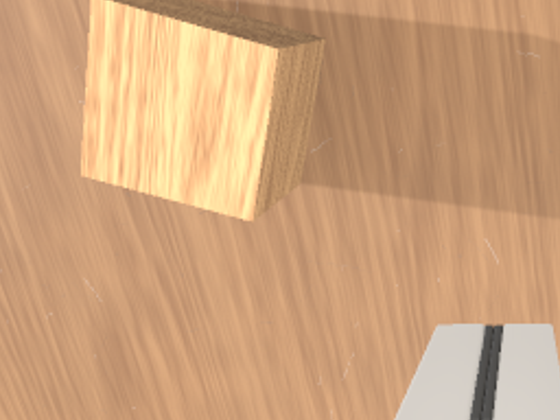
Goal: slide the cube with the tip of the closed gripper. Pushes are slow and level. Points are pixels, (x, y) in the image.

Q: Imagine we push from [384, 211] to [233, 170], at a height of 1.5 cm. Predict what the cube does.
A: It slides, and turns clockwise by about 50° (seen from above).
